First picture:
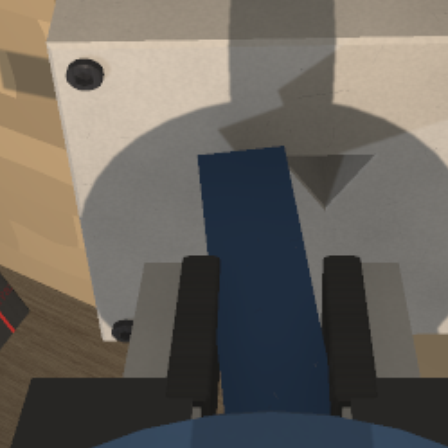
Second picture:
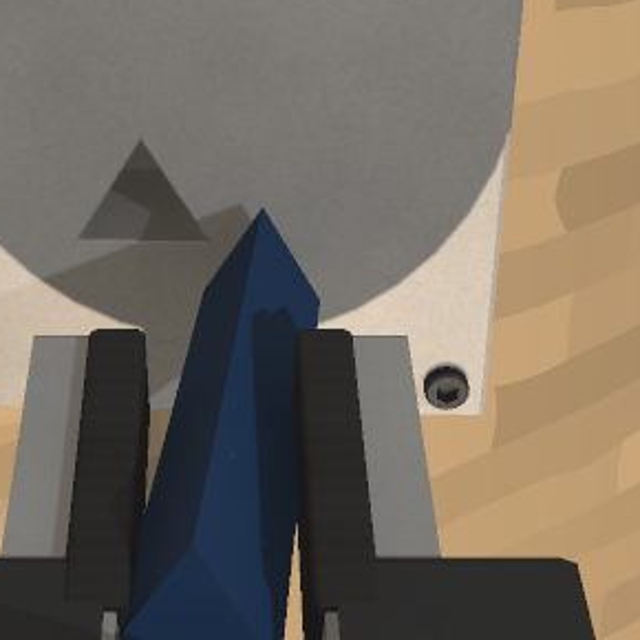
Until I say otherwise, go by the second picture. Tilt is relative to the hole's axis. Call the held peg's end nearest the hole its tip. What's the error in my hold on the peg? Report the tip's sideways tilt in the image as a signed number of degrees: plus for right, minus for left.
7°
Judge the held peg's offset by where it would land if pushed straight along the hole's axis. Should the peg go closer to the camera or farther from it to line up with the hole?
Closer
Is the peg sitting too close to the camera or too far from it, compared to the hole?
Too far
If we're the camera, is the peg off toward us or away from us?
away from us
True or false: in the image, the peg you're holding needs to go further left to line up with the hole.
True
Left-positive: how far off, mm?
-15 mm
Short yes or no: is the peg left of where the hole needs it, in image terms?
No
